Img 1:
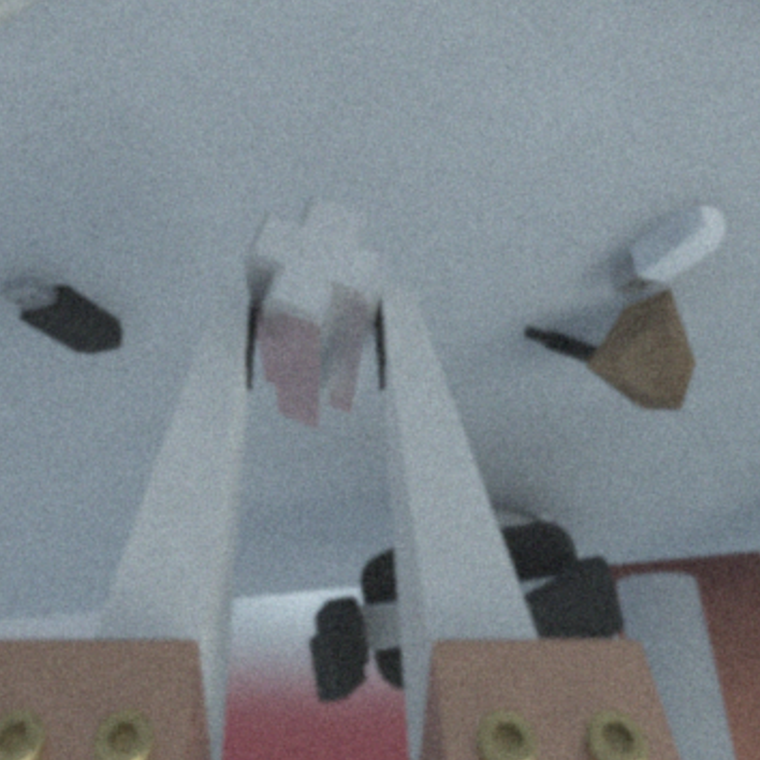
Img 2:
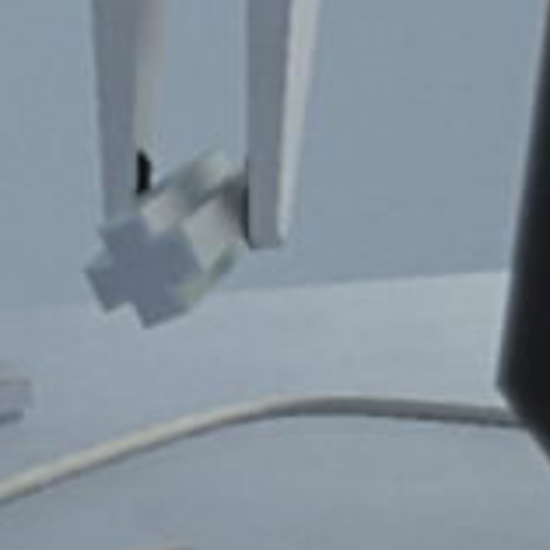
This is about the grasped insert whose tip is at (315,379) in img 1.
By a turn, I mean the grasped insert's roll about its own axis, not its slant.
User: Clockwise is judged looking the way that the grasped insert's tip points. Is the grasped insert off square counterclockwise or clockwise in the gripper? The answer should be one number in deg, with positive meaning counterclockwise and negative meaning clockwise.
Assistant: -21
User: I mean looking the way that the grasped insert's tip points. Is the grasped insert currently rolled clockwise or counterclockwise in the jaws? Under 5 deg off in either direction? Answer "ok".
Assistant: Clockwise
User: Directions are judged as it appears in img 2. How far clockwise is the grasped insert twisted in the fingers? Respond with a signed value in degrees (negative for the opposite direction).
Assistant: -21
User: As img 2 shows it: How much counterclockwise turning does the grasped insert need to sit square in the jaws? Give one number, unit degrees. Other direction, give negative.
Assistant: -21
